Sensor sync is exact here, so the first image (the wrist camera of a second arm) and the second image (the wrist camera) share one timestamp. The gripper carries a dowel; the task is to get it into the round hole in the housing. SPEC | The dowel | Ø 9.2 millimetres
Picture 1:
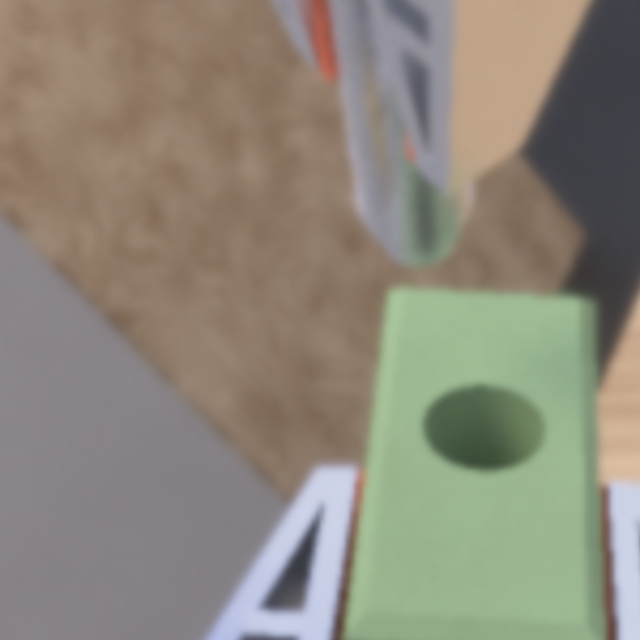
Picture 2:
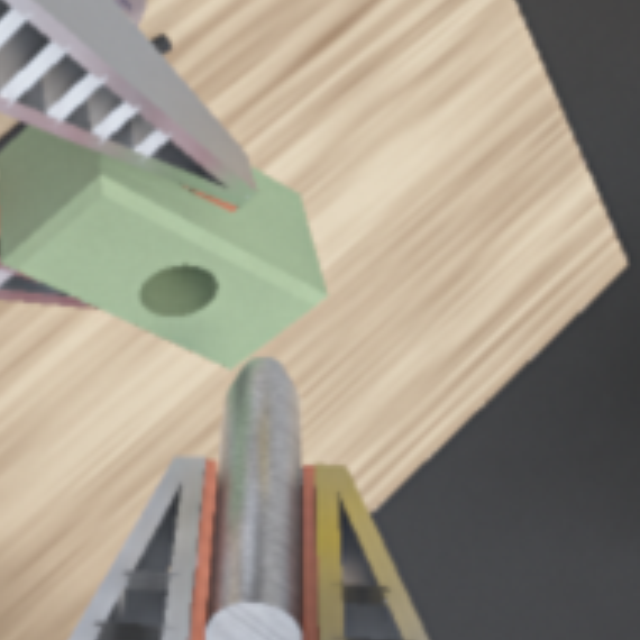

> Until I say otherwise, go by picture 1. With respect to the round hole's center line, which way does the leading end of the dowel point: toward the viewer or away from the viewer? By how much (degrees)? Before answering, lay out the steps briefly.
If it were straight, the dowel would be seen about 54° from end-on
It's seen about 34° from end-on
Its rear end leans 54 - 34 = 20° toward the viewer, so its leading end points away from the viewer
So: 20 degrees away
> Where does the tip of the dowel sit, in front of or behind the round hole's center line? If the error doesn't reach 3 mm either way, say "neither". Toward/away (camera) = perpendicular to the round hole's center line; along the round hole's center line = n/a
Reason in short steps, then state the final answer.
Picture 1: leading end at (419, 237), round hole at (484, 426)
Picture 2: leading end at (263, 375), round hole at (179, 291)
Let g be the gap along the axis, d the offset away from picture 1's camera, and s the offset to the right in picture 1
s ≈ -5.8 mm
In picture 1 it looks 14.4 mm out along the axis: 0.75 g + 0.67 d + 0.02 s = 14.4
In picture 2 it looks 8.3 mm across the axis (right is positive): 0.67 d - 0.74 s = 8.3
Solving: g = 14.0 mm, d = 6.0 mm
So: Behind
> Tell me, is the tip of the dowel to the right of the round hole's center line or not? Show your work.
Leading end at (419, 237), round hole at (484, 426)
Gap along the axis ≈ 14.2 mm
Pushed straight in, it lands at (416, 375)
Its miss has a component of 70.0 px to the left
Scale that way ≈ 12.03 px/mm
Offset = 70.0 / 12.03 = 5.8 mm
So: No
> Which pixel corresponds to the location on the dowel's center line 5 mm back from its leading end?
(416, 201)
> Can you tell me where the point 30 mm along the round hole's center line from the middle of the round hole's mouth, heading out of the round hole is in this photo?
(499, 113)
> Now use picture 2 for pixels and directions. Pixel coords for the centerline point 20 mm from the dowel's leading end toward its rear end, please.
(259, 497)
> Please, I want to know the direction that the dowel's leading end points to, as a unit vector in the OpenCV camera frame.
[0.07, -0.38, 0.92]
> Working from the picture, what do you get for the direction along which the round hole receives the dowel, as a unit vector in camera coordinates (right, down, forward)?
[-0.14, -0.62, 0.77]
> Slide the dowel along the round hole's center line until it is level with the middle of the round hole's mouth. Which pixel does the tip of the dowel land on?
(243, 282)
